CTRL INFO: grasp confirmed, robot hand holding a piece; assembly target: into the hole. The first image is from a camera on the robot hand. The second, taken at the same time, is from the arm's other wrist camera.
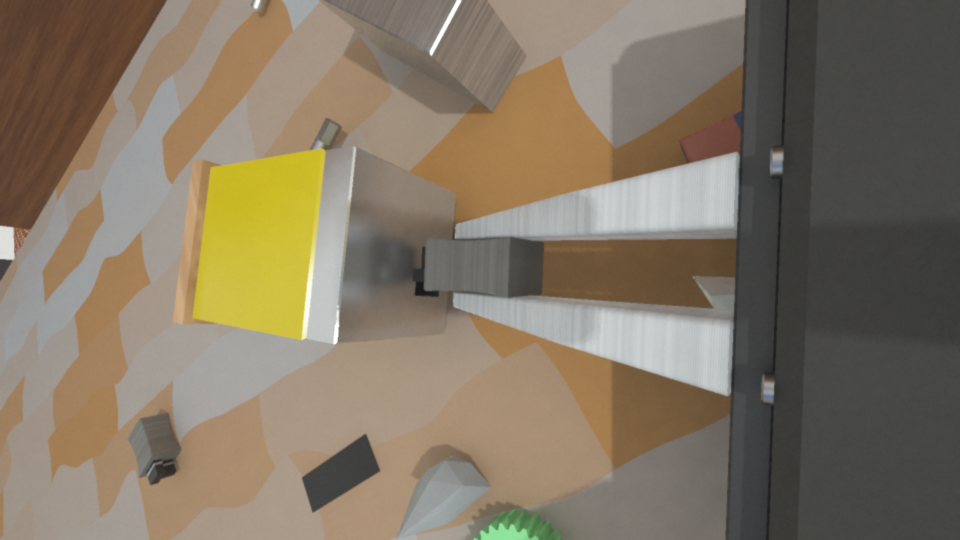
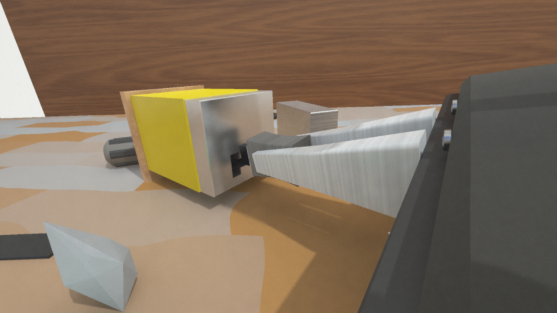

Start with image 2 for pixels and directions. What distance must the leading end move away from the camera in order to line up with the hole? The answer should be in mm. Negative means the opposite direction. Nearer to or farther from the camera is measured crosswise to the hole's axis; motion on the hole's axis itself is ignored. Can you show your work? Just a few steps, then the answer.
Image 2: leading end at (247, 151), hole at (240, 162)
Image 1: leading end at (424, 263), hole at (428, 276)
Let g be the gap along the axis, d the offset away from image 2's camera, and s the offset downward in image 2
s ≈ -7.0 mm
In image 2 it looks 1.9 mm out along the axis: 0.72 g + 0.7 d + 0.03 s = 1.9
In image 1 it looks -3.9 mm across the axis (down is positive): -0.87 d + 0.5 s = -3.9
Solving: g = 2.5 mm, d = 0.5 mm
Answer: -0.5
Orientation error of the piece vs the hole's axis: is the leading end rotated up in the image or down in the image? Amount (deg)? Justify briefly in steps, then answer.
Leading end at (247, 151)
10 mm back along its center line: (261, 153)
If it were straight, that would be at (261, 154)
The difference has a component of 0.9 px up in the image
At about 1.94 px/mm, that's 0.9 / 1.94 = 0.5 mm
Its tail end leans asin(0.5 / 10) = 3° that way, so its leading end points down in the image
Answer: 3° down
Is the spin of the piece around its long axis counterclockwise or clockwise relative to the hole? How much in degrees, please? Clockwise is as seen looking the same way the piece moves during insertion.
5° counterclockwise
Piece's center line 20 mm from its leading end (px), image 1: (477, 266)
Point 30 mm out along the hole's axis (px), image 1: (511, 281)
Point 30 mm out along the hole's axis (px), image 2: (285, 175)
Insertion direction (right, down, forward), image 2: [-0.79, -0.18, 0.58]
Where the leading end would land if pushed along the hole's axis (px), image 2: (244, 150)
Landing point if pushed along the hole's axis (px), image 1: (418, 263)
